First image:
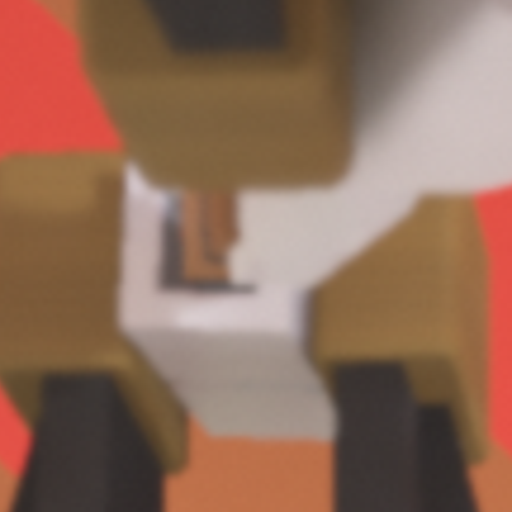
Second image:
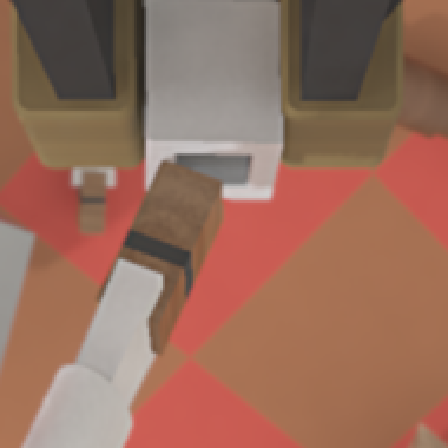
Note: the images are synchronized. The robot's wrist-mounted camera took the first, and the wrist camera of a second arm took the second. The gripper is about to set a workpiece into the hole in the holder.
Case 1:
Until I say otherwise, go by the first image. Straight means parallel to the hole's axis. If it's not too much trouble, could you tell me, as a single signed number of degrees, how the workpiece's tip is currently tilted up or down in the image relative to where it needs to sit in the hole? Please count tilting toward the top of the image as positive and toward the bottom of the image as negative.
+9.0°

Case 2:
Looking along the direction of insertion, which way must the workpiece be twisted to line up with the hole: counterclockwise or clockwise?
clockwise

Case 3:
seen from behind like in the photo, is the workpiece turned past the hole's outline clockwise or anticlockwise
anticlockwise

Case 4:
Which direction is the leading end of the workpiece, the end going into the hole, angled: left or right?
left

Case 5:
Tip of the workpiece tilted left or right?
Left

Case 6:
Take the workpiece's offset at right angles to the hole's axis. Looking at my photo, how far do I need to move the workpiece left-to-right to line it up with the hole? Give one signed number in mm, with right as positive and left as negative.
-1.4 mm
